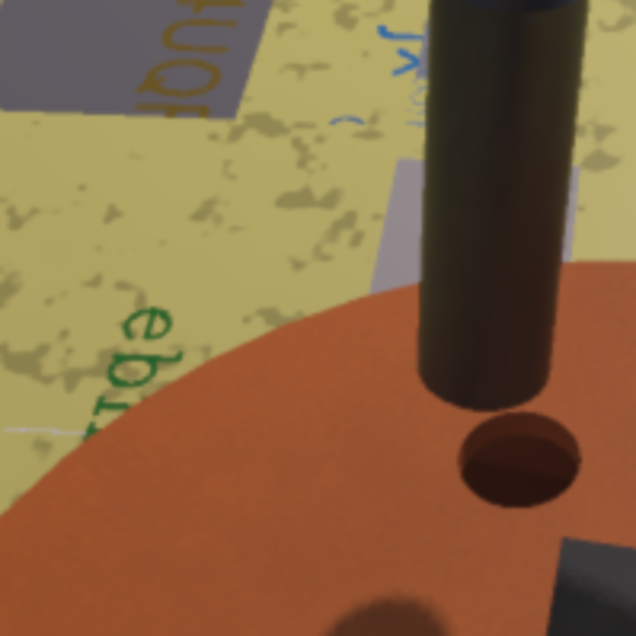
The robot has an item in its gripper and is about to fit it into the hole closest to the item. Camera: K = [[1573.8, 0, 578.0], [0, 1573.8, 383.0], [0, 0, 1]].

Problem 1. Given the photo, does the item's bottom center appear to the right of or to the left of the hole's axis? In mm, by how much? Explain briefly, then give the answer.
Bottom at (482, 377), hole at (519, 458)
Gap along the axis ≈ 19.2 mm
Pushed straight in, it lands at (492, 494)
Its miss has a component of 29.4 px to the left
Scale that way ≈ 9.3 px/mm
Offset = 29.4 / 9.3 = 3.2 mm
So: 3.2 mm left

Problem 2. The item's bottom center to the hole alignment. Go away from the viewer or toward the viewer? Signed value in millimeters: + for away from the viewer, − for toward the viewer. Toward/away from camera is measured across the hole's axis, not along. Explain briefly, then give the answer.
Bottom at (482, 377), hole at (519, 458)
Gap along the axis ≈ 19.2 mm
Pushed straight in, it lands at (492, 494)
Its miss has a component of 34.1 px toward the viewer
Scale that way ≈ 7.38 px/mm
Offset = 34.1 / 7.38 = 4.6 mm
So: 4.6

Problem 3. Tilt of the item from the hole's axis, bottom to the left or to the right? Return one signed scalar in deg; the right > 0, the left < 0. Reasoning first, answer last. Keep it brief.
Bottom at (482, 377)
30 mm back along its center line: (501, 109)
If it were straight, that would be at (464, 140)
The difference has a component of 39.3 px to the right
At about 11.91 px/mm, that's 39.3 / 11.91 = 3.3 mm
Its top leans asin(3.3 / 30) = 6° that way, so its bottom points to the left
So: -6

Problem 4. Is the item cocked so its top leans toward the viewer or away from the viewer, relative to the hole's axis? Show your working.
If it were straight, the item would be seen about 41° from end-on
It's seen about 49° from end-on
Its top leans 49 - 41 = 8° away from the viewer, so its bottom points toward the viewer
So: Away

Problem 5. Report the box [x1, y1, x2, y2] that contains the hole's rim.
[457, 411, 580, 508]

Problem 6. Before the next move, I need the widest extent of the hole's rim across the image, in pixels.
123

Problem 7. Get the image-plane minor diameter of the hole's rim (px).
97

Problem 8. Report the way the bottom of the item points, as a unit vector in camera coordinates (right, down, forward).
[-0.09, 0.76, 0.65]

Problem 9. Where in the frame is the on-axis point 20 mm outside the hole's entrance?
(512, 334)
